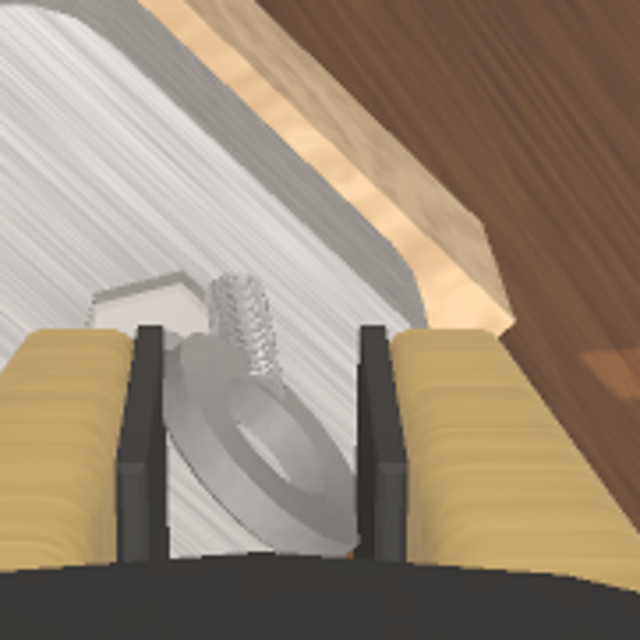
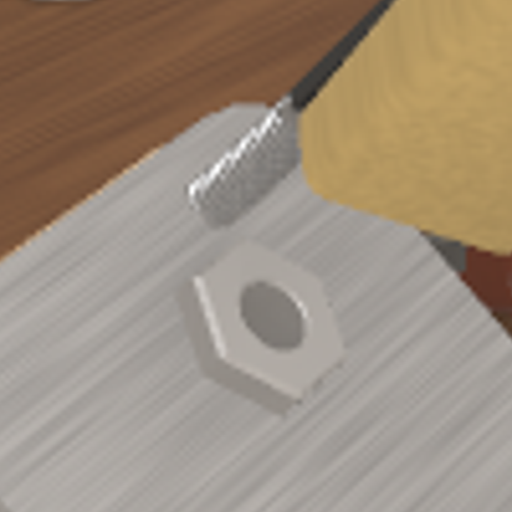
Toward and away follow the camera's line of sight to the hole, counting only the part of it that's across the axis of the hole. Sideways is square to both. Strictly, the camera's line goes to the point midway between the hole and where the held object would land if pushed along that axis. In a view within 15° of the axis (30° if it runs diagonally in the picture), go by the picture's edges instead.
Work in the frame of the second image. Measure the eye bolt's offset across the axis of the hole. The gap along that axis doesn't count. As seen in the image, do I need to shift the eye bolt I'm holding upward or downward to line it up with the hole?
downward

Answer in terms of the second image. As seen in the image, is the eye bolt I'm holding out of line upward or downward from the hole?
upward

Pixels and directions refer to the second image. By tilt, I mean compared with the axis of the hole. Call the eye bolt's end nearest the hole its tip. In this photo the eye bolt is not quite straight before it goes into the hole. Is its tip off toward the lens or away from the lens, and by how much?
Toward the lens, 9.4°

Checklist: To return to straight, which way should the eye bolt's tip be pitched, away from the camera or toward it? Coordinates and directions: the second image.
The tip should be pitched 9.4° away from the camera.
